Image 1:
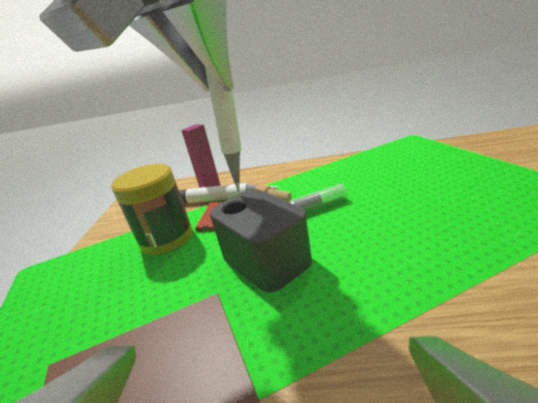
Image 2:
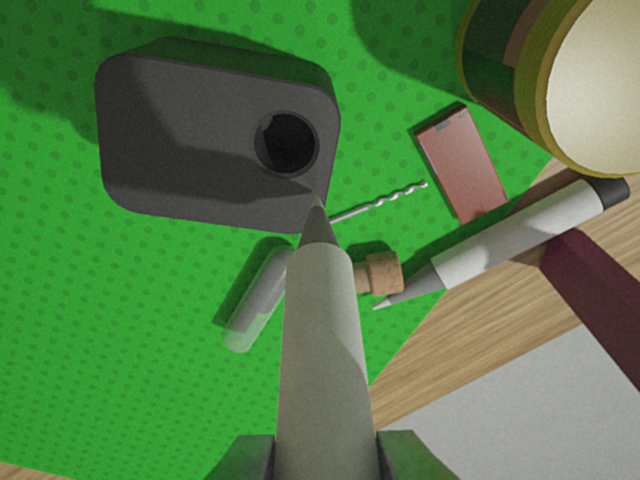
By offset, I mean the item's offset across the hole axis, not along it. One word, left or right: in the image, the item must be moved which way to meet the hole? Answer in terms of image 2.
left
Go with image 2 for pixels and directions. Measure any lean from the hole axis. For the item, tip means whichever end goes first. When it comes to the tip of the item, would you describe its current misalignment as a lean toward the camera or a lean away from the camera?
Toward
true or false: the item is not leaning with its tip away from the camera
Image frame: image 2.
true
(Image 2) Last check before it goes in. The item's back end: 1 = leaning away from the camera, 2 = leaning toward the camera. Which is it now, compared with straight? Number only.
1
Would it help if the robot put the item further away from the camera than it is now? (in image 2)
No
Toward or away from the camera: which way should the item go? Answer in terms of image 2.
Toward the camera
